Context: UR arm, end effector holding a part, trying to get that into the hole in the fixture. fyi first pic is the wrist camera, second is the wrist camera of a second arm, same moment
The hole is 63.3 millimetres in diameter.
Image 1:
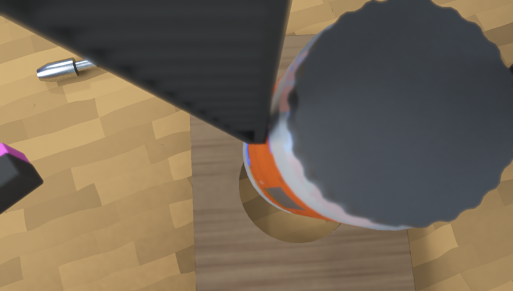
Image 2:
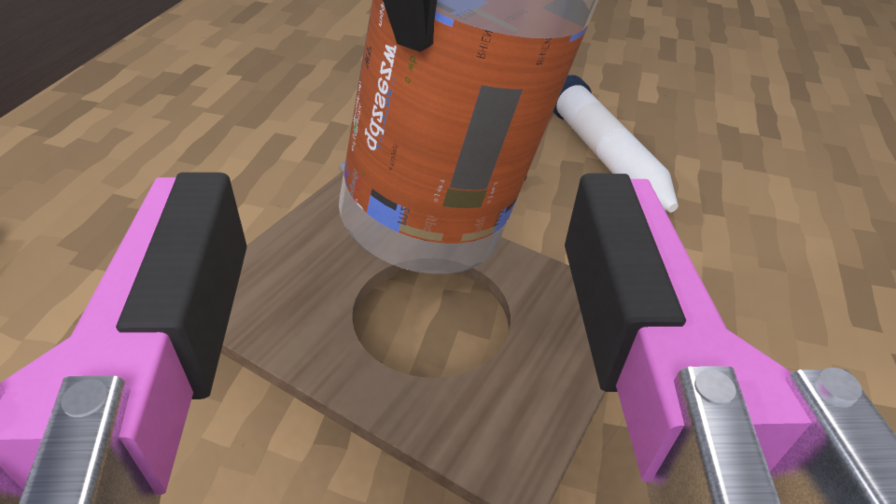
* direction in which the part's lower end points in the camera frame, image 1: [-0.11, 0.09, 0.99]
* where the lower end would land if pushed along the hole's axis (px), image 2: x=417, y=305
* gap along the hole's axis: 46.2 mm
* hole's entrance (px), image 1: x=296, y=184
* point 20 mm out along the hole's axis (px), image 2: x=433, y=277
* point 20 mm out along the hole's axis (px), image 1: x=300, y=176
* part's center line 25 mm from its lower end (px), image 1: x=317, y=146
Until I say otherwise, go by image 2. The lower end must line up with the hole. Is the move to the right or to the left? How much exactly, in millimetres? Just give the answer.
5.7 mm right
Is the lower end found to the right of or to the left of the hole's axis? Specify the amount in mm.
5.7 mm left
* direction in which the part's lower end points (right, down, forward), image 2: [-0.24, 0.71, 0.66]
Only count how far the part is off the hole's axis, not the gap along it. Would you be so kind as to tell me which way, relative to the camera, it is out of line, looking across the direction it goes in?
Away from the camera
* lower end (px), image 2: x=420, y=217
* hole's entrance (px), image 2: x=431, y=312
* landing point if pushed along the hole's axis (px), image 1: x=295, y=172
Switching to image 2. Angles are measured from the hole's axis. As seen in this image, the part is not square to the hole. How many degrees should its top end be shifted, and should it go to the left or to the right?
11 degrees, to the left
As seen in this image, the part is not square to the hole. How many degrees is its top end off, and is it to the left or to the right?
11 degrees, to the right
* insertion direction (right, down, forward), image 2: [-0.05, 0.74, 0.67]
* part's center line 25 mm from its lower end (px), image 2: x=436, y=161
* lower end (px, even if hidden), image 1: x=305, y=151
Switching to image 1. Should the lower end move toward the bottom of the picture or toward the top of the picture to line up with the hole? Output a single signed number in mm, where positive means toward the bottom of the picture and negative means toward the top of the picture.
6.6
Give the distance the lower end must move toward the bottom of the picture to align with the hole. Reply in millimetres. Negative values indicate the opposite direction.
6.6
